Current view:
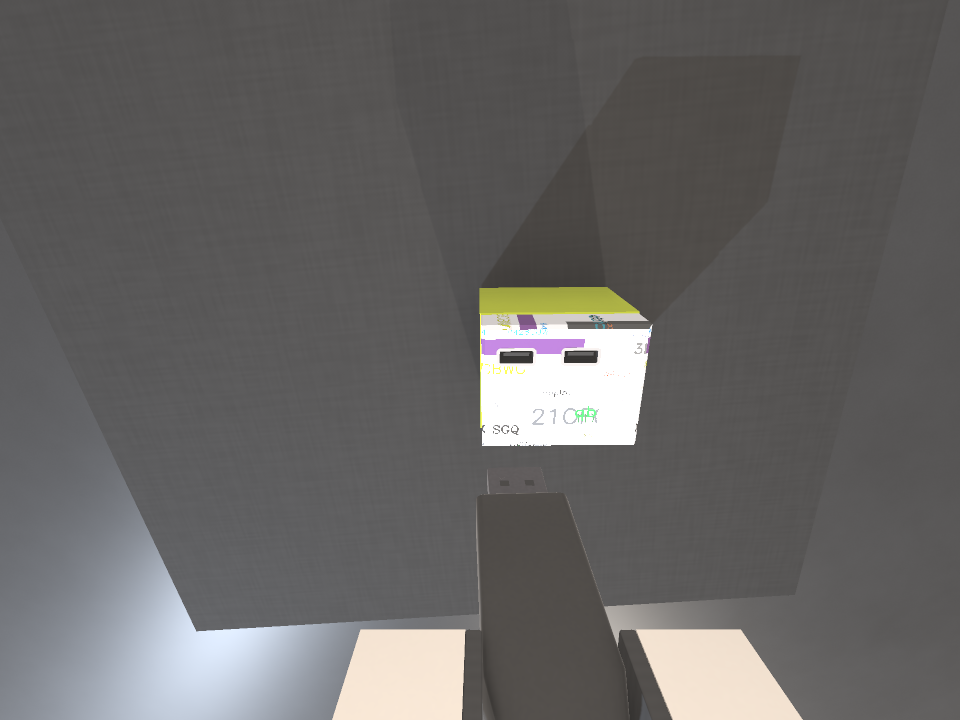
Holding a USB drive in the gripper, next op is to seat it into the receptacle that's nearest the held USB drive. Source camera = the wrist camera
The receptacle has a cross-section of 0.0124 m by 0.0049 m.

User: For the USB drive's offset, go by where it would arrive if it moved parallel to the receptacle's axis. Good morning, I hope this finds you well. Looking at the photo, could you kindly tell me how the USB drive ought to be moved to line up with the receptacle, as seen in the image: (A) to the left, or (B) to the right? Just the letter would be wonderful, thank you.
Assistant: B

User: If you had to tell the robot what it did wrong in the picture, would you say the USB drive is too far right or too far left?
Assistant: I'd say it's too far left.

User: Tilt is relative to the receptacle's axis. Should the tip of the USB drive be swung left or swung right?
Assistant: It should be swung right.

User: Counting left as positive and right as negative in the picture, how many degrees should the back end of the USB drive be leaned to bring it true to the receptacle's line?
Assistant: 2.1°

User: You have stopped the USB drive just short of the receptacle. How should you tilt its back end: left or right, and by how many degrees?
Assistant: Left, 2.1°

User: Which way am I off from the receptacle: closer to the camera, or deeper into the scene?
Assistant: Deeper into the scene.
